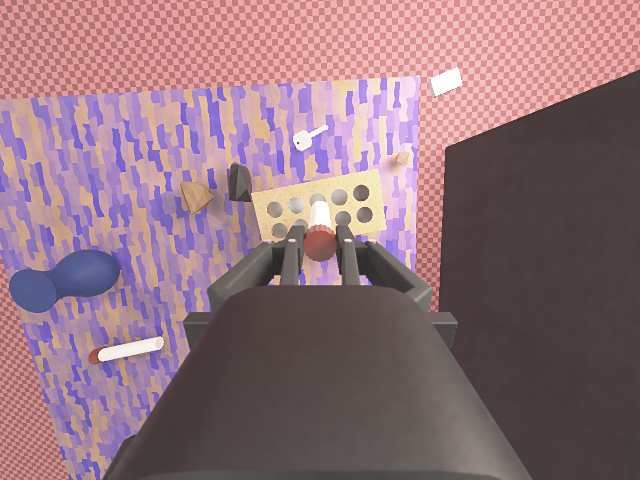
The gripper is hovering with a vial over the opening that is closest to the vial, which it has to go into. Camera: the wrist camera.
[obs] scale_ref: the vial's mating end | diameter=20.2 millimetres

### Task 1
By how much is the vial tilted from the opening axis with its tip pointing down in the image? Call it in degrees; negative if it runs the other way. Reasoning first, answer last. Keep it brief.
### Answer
Tip at (320, 209)
50 mm back along its center line: (320, 221)
If it were straight, that would be at (319, 211)
The difference has a component of 9.9 px down in the image
At about 1.03 px/mm, that's 9.9 / 1.03 = 9.6 mm
Its back end leans asin(9.6 / 50) = 11° that way, so its tip points up in the image
So: -11
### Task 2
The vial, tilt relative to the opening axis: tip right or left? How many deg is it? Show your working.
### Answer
Tip at (320, 209)
50 mm back along its center line: (320, 221)
If it were straight, that would be at (319, 211)
The difference has a component of 0.1 px right
At about 1.03 px/mm, that's 0.1 / 1.03 = 0.1 mm
Its back end leans asin(0.1 / 50) = 0° that way
So: 0 degrees
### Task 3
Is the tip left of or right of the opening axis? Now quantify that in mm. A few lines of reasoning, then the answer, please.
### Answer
Tip at (320, 209), opening at (317, 201)
Gap along the axis ≈ 30.4 mm
Pushed straight in, it lands at (320, 207)
Its miss has a component of 2.3 px right
Scale that way ≈ 0.77 px/mm
Offset = 2.3 / 0.77 = 3.0 mm
So: right, 3.0 mm
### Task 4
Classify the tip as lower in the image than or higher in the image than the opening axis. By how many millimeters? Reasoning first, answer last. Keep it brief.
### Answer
Tip at (320, 209), opening at (317, 201)
Gap along the axis ≈ 30.4 mm
Pushed straight in, it lands at (320, 207)
Its miss has a component of 6.5 px down in the image
Scale that way ≈ 0.78 px/mm
Offset = 6.5 / 0.78 = 8.3 mm
So: lower, 8.3 mm
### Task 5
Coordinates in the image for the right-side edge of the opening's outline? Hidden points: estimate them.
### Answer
(326, 201)
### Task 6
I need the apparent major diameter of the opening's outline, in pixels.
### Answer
17 px
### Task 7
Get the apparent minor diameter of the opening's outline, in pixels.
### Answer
16 px
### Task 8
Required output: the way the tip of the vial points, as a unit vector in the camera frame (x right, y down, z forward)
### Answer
[0.00, -0.36, 0.93]
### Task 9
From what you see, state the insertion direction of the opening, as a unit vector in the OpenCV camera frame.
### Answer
[0.00, -0.18, 0.98]
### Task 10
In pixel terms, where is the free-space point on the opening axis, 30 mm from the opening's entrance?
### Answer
(317, 201)
